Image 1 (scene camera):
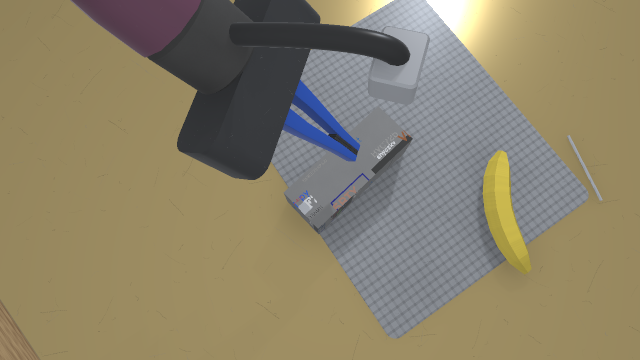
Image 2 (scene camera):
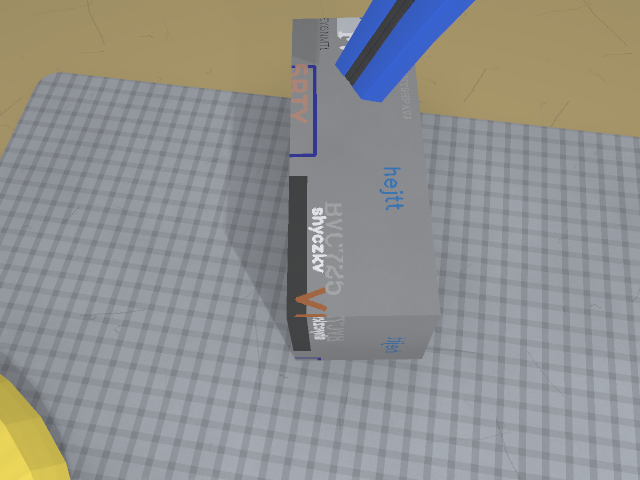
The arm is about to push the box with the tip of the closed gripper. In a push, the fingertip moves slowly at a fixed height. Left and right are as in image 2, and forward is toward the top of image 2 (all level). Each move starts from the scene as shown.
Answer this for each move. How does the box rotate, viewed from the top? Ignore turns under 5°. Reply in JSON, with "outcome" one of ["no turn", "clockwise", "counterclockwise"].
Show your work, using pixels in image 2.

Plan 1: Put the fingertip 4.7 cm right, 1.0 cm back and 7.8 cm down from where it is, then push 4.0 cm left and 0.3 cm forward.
Center of mass: (354, 182)
Path: (463, 227) to (369, 223)
Looking along the push, its line passes 1.0 cm left of the center of mass.
Pushing on the left turns it clockwise.
Answer: {"outcome": "clockwise"}

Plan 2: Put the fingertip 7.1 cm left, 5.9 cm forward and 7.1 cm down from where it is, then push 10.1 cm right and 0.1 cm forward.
Center of mass: (354, 182)
Path: (198, 94) to (413, 89)
Looking along the push, its line passes 5.7 cm left of the center of mass.
Pushing on the left turns it clockwise.
Answer: {"outcome": "clockwise"}
